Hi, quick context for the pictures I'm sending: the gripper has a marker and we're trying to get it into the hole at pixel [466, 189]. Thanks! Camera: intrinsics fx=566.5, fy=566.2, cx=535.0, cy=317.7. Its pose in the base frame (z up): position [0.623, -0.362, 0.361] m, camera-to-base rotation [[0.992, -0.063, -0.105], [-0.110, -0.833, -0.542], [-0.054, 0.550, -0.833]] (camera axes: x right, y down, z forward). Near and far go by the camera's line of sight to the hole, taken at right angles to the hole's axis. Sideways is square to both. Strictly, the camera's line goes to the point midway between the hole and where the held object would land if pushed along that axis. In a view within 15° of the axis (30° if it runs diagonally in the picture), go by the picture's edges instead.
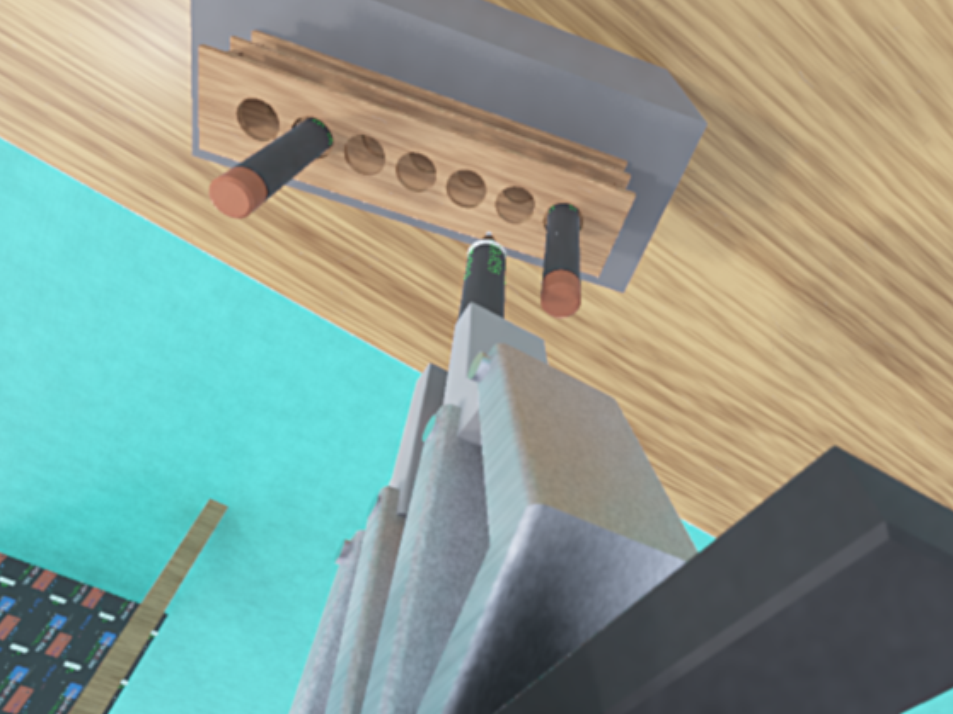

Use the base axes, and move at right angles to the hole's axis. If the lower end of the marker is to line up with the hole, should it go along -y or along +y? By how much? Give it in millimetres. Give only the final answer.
+y, 8.3 mm
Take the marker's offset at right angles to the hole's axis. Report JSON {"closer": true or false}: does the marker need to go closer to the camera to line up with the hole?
{"closer": true}
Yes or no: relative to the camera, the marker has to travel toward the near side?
Yes
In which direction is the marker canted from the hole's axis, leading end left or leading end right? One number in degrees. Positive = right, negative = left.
-4
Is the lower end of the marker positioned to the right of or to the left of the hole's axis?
right
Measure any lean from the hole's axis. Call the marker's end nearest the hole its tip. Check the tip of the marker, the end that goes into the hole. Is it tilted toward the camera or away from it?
Away from it
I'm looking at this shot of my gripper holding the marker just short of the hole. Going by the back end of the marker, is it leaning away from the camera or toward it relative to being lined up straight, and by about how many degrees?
Toward the camera, 2°
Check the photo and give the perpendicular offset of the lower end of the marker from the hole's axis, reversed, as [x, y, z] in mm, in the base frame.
[-10.0, 8.3, 0.0]
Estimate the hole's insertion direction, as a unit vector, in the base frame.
[0.00, 0.00, -1.00]
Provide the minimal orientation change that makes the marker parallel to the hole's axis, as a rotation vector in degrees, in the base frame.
[0, -5, 0]
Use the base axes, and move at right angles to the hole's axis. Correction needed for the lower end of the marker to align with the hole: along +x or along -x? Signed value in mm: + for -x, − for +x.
10.0
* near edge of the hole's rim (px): (472, 170)
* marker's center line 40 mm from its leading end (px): (483, 292)
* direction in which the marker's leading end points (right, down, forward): [-0.03, -0.54, 0.84]
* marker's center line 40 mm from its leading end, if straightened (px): (472, 293)
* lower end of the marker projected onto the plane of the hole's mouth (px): (496, 208)
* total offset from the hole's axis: 13.0 mm
